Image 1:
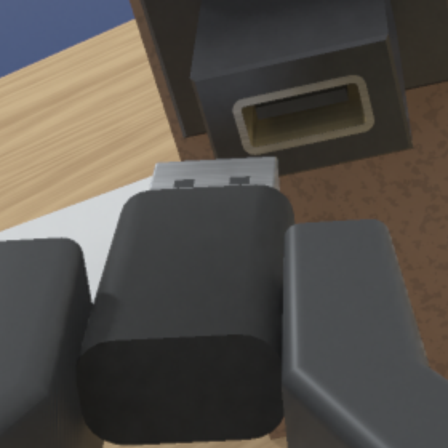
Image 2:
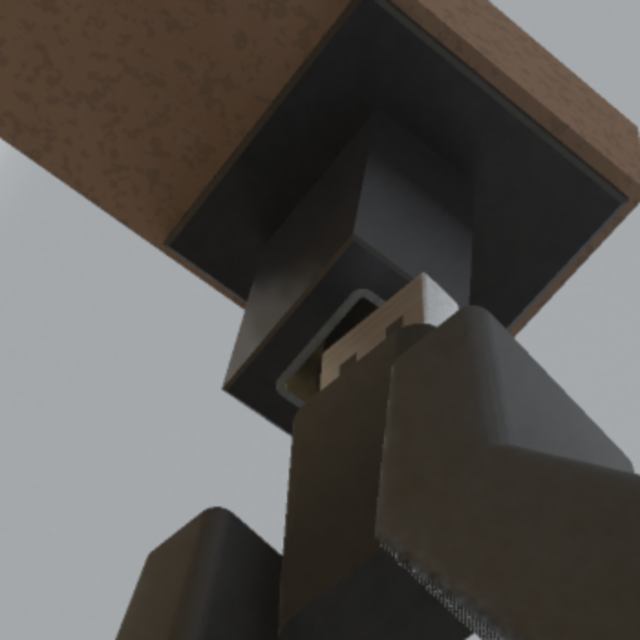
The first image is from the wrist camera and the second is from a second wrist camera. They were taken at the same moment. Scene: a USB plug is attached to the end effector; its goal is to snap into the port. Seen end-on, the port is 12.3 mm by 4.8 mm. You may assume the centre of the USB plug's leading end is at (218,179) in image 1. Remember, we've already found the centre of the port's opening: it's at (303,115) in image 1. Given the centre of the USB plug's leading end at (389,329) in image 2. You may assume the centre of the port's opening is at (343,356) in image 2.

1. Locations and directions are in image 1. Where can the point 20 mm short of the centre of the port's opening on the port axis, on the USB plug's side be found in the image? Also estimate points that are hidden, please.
(304,209)
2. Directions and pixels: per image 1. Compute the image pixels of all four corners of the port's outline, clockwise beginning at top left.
(240,107), (356,81), (366,123), (251,148)
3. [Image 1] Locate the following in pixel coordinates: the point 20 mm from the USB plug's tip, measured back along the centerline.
(202,272)
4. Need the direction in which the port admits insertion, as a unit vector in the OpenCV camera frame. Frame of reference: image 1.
[-0.04, -0.57, 0.82]
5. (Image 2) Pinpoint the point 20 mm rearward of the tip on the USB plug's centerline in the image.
(390,458)
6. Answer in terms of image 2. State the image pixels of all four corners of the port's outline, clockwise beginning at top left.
(362,294), (404,325), (324,415), (283,386)
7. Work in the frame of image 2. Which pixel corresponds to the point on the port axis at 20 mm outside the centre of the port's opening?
(322,468)
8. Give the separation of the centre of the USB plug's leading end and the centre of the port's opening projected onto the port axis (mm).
9
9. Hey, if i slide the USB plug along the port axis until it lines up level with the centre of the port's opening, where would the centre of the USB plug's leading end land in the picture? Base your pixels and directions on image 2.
(395,284)
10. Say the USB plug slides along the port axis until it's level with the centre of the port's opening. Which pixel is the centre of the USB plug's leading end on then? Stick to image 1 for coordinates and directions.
(222,139)
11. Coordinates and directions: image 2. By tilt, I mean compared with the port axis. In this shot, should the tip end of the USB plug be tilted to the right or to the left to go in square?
It should be tilted to the right.
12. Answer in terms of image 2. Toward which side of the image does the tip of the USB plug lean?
Left
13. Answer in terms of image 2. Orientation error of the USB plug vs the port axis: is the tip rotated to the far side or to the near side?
near side
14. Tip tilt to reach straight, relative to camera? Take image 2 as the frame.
2° away from the camera.
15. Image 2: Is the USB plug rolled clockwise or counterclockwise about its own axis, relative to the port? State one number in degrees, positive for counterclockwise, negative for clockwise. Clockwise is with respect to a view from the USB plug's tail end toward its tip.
-10
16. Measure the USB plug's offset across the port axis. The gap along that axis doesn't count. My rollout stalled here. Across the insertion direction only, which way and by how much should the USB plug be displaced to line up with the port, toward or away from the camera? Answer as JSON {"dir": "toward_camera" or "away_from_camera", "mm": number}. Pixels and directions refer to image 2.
{"dir": "away_from_camera", "mm": 8}
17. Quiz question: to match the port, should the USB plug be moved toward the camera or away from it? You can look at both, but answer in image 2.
Away from it
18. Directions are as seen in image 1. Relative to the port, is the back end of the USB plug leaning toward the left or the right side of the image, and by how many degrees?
Toward the left side, 2 degrees
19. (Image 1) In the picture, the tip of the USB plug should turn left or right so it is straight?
left
